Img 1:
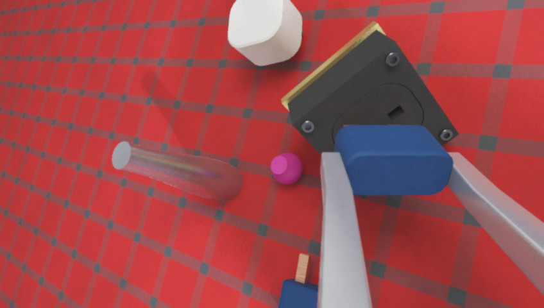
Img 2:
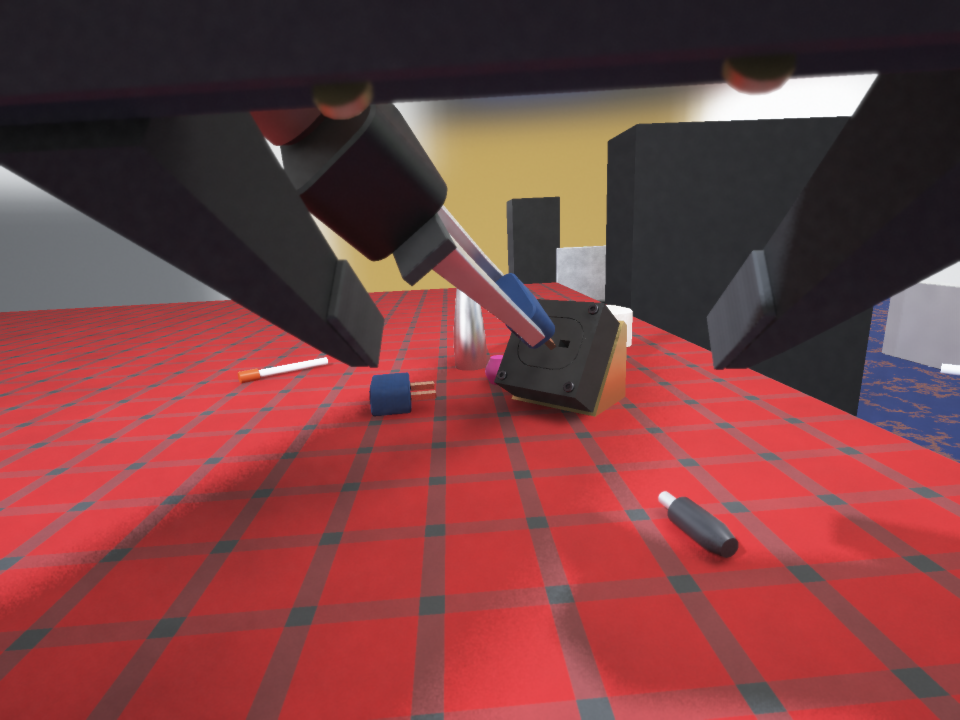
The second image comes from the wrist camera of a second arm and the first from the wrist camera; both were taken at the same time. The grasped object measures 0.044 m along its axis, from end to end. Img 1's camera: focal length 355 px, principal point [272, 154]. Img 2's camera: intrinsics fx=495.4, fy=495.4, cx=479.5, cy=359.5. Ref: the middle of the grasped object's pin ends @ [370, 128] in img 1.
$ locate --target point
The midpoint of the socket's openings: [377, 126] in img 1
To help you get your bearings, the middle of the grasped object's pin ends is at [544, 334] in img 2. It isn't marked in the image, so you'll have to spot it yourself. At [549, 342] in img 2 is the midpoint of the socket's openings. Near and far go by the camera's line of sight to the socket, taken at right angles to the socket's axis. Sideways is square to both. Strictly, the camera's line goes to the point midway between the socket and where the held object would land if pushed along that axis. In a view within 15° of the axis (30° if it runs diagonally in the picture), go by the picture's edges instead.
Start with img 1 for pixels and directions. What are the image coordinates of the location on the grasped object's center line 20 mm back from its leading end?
[381, 147]
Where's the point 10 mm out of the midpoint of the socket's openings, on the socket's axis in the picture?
[383, 135]
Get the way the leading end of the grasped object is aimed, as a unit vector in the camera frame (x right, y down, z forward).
[0.00, -0.49, 0.87]
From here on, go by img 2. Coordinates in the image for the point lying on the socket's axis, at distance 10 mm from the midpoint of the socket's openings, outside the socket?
[542, 335]
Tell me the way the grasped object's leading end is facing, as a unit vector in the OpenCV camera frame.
[0.55, 0.42, 0.72]
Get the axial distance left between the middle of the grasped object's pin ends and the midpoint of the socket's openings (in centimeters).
0.35
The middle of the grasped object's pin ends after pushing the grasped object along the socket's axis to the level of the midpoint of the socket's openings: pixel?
[547, 336]
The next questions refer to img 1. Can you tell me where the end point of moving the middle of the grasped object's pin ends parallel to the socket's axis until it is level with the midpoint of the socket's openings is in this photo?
[368, 125]
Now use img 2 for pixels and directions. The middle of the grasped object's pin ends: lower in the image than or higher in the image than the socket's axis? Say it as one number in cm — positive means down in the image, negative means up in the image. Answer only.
-0.17
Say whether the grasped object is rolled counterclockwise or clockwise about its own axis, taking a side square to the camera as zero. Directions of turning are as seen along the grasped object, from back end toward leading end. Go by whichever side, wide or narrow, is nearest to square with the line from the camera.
clockwise
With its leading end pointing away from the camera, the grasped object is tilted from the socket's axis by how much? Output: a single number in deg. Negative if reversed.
-3
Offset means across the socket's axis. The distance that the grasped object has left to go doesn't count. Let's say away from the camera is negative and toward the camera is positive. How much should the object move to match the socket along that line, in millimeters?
+4.3 mm
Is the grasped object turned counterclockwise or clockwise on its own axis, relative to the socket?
clockwise
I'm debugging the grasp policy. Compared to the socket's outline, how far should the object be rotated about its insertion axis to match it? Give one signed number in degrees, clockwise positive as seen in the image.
-41°
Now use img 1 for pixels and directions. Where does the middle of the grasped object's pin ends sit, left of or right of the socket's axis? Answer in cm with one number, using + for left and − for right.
+0.31
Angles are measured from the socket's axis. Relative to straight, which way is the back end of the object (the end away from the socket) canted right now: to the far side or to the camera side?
Camera side
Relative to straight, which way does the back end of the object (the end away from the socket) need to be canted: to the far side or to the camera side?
Far side
